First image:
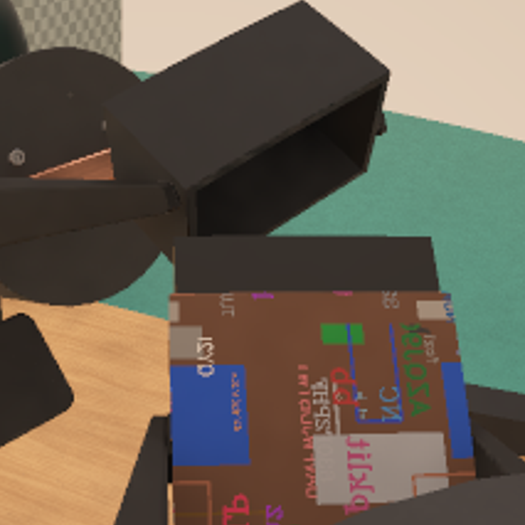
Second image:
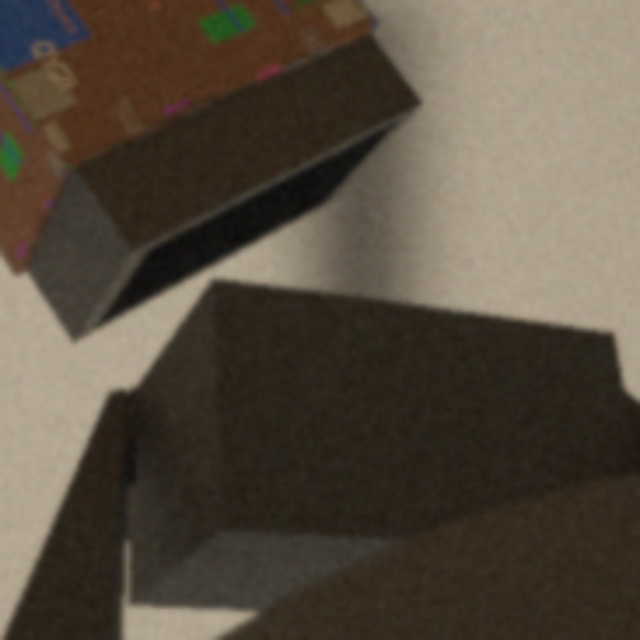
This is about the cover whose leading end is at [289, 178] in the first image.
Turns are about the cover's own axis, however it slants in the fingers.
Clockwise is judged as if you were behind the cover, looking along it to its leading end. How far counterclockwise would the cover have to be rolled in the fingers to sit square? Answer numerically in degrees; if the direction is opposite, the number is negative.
17
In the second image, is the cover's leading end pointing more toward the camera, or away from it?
away
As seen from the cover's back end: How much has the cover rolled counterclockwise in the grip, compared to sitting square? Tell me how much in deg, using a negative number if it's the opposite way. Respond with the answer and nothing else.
-17
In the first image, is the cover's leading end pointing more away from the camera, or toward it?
toward
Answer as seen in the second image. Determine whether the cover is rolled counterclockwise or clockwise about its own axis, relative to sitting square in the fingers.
clockwise
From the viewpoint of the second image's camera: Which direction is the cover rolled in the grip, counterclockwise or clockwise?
clockwise
